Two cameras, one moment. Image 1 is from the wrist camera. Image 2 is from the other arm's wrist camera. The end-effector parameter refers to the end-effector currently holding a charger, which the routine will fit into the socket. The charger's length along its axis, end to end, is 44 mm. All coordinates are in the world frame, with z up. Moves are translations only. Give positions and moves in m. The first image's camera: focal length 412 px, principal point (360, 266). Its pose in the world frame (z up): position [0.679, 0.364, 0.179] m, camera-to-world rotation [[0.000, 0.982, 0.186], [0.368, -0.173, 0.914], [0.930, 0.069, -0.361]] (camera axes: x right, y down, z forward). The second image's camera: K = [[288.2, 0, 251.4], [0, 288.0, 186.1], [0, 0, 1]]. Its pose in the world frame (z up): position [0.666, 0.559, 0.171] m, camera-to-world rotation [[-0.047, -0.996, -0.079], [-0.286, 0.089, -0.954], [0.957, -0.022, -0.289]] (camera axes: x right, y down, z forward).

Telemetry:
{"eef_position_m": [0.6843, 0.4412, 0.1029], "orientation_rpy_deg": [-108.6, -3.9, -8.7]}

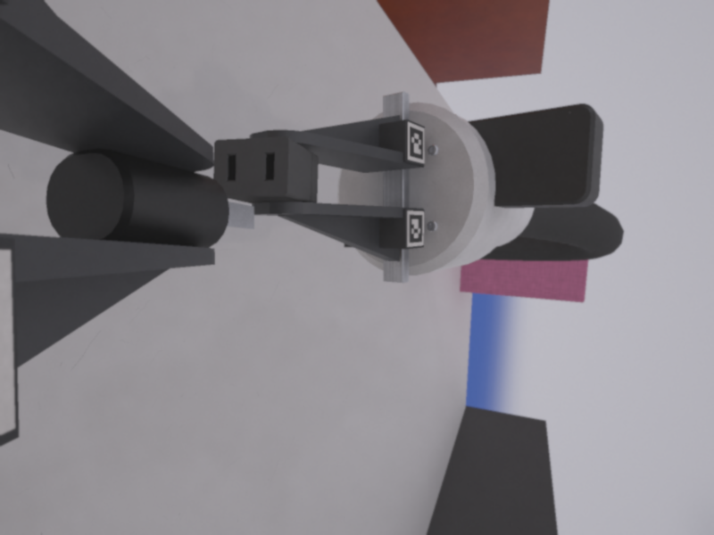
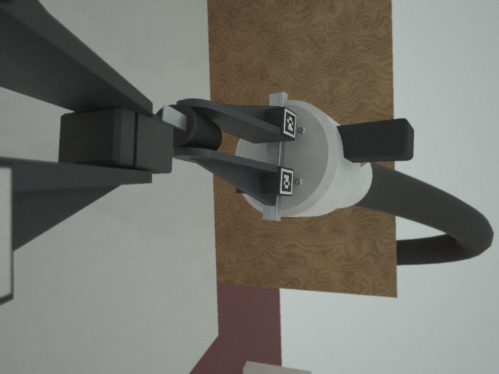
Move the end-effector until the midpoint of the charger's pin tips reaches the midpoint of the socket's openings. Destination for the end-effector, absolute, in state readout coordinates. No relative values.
[0.6695, 0.4478, 0.1044]
